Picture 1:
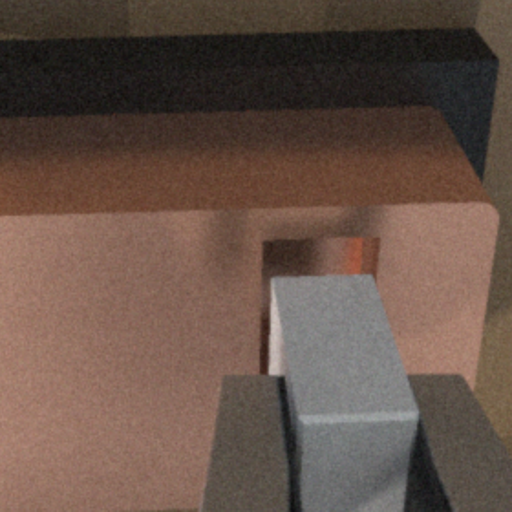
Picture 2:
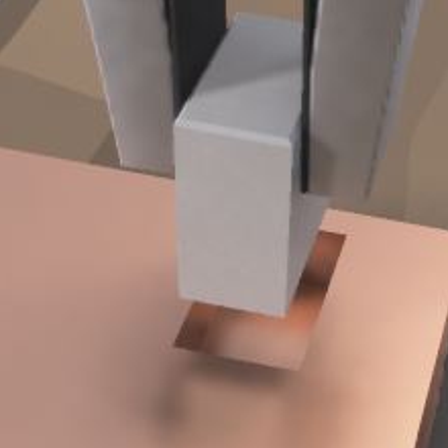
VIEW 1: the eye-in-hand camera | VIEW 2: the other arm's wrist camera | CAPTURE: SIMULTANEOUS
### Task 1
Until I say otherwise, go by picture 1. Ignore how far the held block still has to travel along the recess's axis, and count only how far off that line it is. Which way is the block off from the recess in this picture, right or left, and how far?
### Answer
Left, 0.9 mm
